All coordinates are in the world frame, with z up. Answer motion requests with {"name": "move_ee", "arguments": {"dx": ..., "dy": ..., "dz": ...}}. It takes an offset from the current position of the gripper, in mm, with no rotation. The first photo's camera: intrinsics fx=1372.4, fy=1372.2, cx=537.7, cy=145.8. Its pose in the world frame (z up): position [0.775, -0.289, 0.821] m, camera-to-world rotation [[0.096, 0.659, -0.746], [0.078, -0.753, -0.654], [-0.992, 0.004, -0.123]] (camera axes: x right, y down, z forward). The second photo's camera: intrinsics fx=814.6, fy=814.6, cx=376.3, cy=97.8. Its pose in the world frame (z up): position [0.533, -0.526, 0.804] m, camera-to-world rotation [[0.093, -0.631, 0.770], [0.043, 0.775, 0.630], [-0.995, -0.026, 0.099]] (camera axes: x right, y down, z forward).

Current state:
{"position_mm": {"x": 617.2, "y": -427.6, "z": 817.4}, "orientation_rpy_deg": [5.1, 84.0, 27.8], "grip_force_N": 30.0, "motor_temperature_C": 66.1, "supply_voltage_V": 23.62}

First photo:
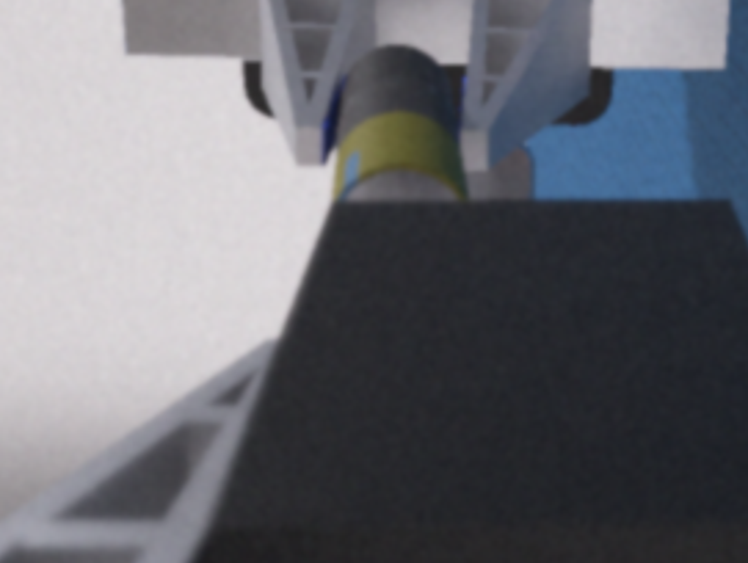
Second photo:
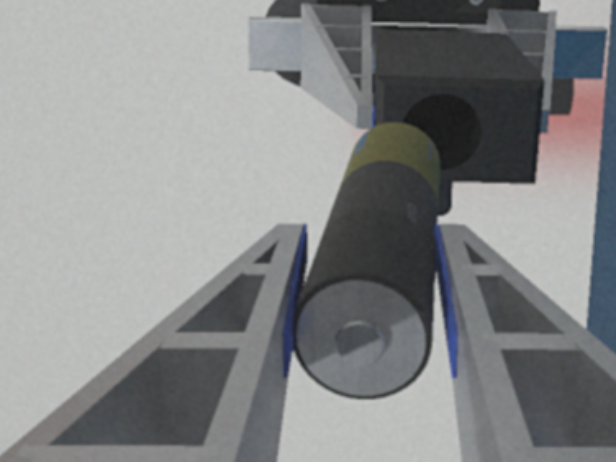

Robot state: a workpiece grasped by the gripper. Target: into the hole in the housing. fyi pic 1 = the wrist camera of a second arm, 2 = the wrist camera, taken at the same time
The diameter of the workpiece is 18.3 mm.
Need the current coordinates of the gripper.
{"x": 617.2, "y": -427.6, "z": 817.4}
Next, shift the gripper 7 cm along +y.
{"name": "move_ee", "arguments": {"dx": 0.0, "dy": 70.0, "dz": 0.0}}
